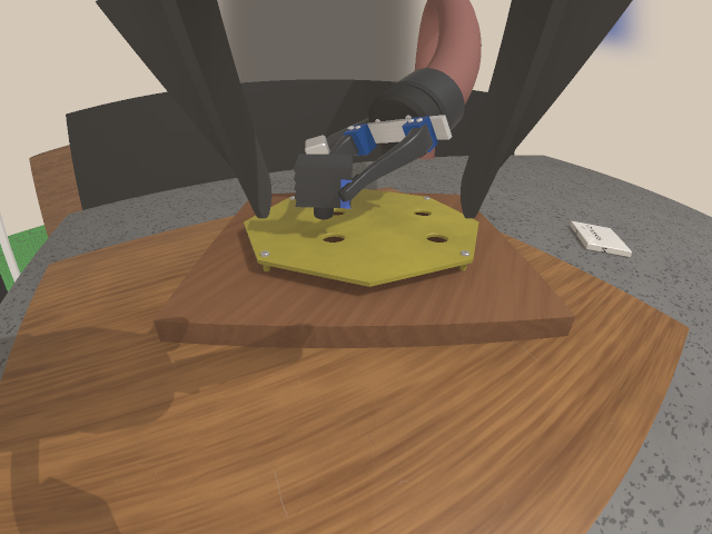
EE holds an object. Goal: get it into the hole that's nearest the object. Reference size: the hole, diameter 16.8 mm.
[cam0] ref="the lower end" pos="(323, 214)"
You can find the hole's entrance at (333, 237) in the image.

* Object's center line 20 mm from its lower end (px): (323, 190)
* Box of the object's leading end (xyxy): [314, 209, 333, 219]
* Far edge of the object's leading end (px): (323, 209)
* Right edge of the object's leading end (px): (333, 214)
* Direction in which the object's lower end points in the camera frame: [-0.05, 0.76, 0.64]
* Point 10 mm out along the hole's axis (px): (333, 225)
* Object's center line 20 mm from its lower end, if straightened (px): (322, 188)
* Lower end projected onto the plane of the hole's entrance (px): (324, 233)
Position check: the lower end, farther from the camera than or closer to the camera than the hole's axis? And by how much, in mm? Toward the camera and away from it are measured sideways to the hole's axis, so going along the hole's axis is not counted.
7.7 mm farther
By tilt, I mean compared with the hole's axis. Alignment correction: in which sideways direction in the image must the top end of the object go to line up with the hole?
Left
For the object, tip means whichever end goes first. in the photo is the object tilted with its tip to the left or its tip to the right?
left
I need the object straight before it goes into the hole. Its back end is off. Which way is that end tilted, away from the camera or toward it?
Toward the camera.
